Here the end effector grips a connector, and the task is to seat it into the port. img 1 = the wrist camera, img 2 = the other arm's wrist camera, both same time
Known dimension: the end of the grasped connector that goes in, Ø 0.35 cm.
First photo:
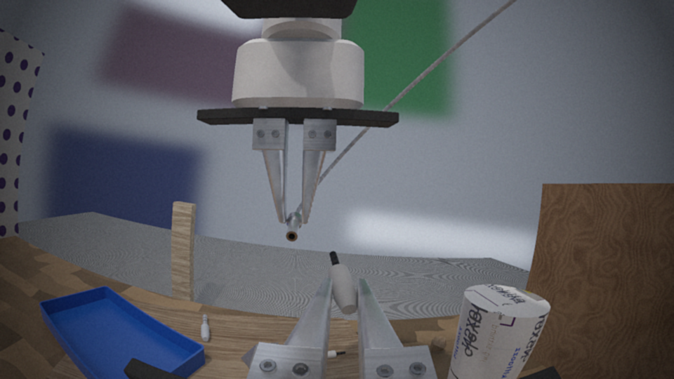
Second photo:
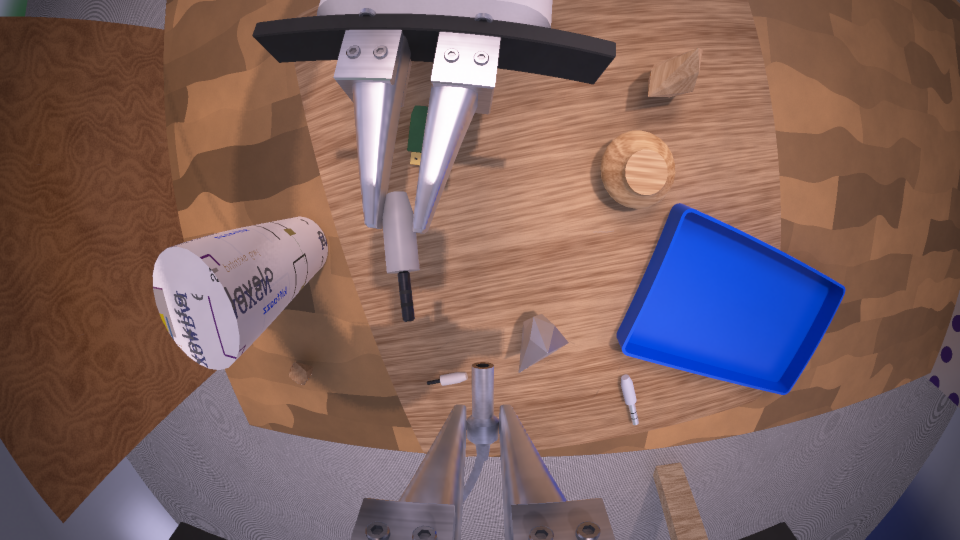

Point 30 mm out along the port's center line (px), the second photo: (482, 255)
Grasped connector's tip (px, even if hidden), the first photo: (332, 253)
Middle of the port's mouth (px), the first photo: (291, 236)
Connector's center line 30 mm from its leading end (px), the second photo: (398, 215)
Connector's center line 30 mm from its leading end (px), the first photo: (345, 298)
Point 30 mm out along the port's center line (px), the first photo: (286, 269)

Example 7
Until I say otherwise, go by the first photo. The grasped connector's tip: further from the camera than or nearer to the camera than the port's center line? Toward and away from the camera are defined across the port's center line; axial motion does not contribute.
Further

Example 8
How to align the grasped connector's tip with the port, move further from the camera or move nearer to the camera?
Nearer

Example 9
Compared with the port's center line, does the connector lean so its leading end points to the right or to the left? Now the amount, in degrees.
Left, 7 deg
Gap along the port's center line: 12 mm
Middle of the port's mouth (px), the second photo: (482, 365)
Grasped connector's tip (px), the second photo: (409, 321)
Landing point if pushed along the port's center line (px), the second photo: (410, 361)

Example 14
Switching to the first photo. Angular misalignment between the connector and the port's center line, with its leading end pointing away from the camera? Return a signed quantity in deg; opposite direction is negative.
-6

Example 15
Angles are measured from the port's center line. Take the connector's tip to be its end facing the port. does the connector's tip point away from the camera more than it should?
no
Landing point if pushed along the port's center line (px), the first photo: (331, 241)
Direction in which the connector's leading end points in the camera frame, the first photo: [-0.19, -0.39, 0.90]
